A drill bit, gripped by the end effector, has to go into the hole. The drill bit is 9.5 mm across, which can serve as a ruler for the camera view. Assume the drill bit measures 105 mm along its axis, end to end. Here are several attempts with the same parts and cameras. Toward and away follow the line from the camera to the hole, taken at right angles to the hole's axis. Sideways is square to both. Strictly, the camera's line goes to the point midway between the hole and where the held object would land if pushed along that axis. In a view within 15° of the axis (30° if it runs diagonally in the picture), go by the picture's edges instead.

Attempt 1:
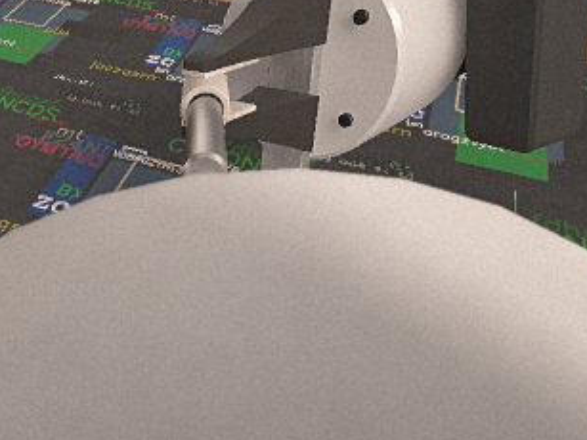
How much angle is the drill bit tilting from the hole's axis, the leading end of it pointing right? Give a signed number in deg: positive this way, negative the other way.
0

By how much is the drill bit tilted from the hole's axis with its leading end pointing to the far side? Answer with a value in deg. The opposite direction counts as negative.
0

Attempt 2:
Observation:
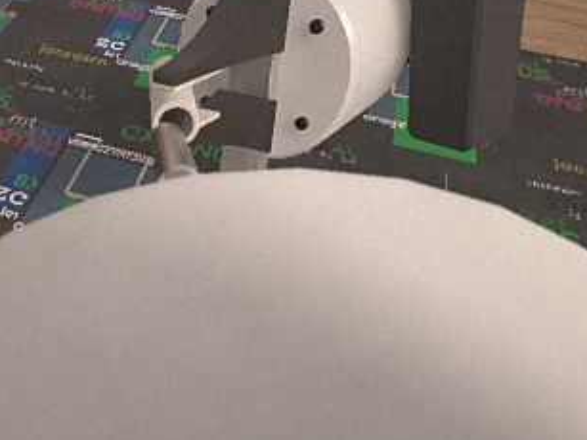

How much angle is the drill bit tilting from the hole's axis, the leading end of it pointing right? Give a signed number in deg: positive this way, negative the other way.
-2

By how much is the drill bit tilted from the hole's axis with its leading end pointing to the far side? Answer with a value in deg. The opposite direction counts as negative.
8

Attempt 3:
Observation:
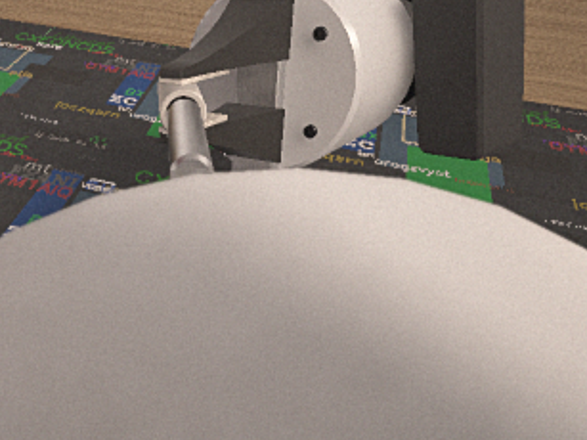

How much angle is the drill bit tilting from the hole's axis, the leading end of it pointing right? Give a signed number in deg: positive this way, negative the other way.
0

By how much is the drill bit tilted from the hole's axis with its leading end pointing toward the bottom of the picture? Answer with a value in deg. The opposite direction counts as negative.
-4

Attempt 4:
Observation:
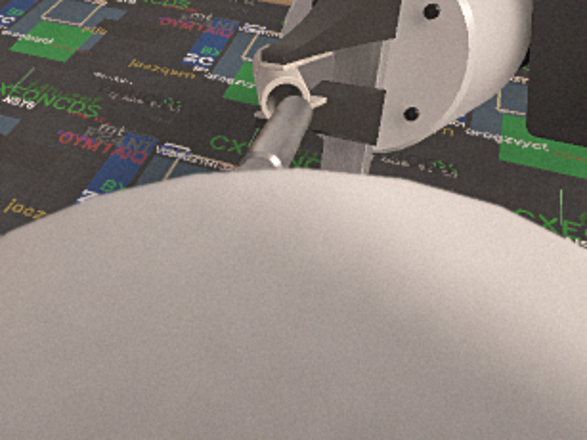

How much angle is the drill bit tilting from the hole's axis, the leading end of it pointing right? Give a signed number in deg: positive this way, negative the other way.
13

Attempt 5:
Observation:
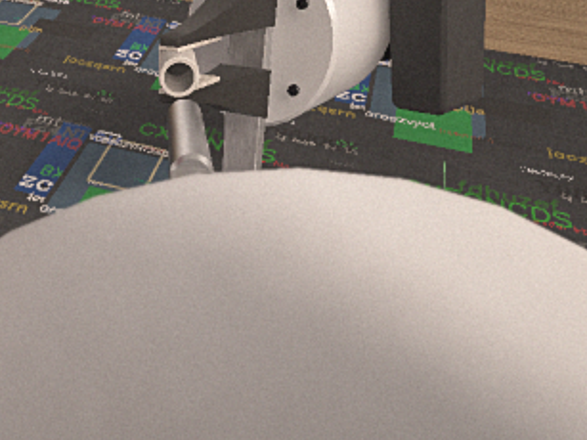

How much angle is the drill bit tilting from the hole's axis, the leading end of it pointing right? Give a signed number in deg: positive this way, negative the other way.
0

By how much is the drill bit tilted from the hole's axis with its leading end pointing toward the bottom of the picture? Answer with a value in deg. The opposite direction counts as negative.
0
